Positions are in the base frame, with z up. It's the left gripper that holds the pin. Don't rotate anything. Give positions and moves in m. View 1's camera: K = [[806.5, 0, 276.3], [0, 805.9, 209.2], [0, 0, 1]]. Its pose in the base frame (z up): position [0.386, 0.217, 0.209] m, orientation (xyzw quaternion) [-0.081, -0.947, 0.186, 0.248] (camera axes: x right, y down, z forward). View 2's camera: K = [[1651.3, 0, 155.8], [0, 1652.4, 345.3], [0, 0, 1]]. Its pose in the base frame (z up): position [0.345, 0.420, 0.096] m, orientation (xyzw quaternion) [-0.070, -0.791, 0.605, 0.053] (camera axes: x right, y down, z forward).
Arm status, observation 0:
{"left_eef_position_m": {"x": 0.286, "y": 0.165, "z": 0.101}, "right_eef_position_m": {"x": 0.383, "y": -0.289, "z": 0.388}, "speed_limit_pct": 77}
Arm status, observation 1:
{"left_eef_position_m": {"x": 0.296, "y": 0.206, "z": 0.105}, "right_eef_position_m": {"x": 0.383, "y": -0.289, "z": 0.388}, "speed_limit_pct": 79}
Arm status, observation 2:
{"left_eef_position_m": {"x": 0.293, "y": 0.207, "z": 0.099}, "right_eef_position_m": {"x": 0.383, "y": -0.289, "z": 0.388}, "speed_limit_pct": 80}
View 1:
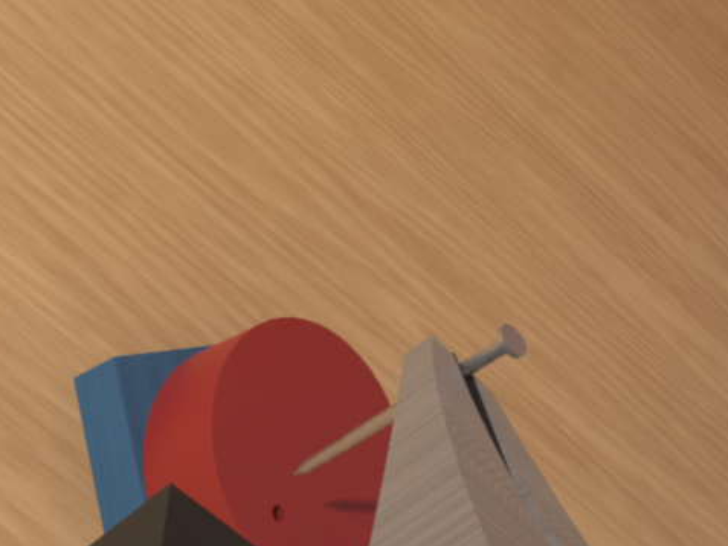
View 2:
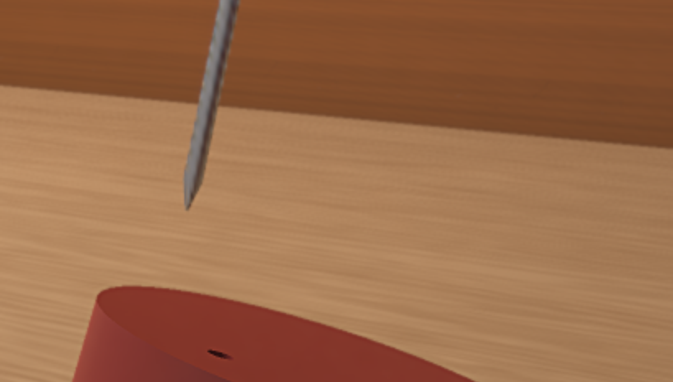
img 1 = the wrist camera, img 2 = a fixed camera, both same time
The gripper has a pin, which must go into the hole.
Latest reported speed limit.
80%
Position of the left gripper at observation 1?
{"x": 0.296, "y": 0.206, "z": 0.105}
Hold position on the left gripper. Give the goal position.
{"x": 0.293, "y": 0.207, "z": 0.099}
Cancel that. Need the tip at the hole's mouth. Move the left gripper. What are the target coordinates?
{"x": 0.290, "y": 0.214, "z": 0.082}
